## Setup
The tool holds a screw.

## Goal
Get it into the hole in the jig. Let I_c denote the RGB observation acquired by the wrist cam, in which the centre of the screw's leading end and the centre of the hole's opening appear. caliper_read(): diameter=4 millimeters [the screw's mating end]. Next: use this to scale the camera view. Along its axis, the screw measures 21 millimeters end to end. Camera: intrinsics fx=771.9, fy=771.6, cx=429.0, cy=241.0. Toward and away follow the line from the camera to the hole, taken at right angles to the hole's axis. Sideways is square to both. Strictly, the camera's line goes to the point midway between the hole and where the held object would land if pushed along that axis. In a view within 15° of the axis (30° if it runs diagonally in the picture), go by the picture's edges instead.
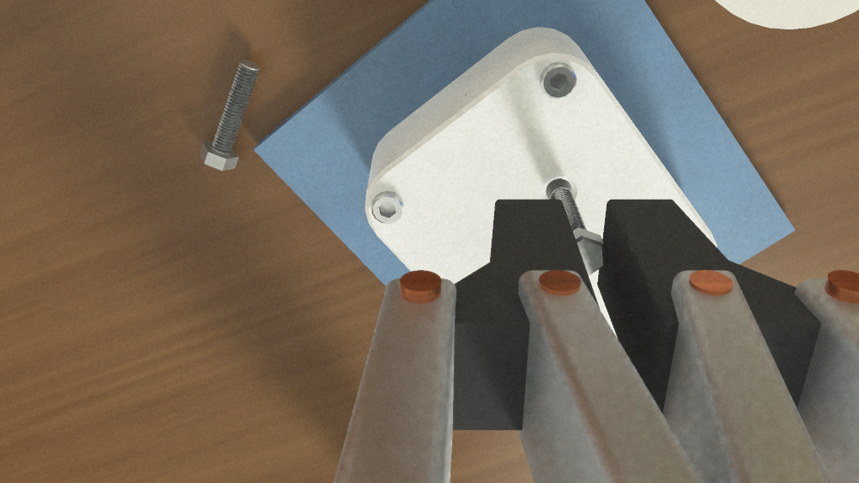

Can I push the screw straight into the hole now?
Yes. It's lined up and straight, so guide it straight in.

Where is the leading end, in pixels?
(561, 197)

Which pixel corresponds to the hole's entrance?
(559, 192)

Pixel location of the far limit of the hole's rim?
(563, 203)

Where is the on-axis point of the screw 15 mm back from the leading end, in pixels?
(576, 238)

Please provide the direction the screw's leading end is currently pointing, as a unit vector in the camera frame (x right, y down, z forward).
[0.00, -0.47, 0.88]

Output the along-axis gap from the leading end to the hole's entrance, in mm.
2.0

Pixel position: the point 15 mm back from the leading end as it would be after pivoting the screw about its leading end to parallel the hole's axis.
(576, 238)

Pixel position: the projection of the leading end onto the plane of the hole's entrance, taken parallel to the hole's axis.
(559, 192)

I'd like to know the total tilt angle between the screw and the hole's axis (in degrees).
0
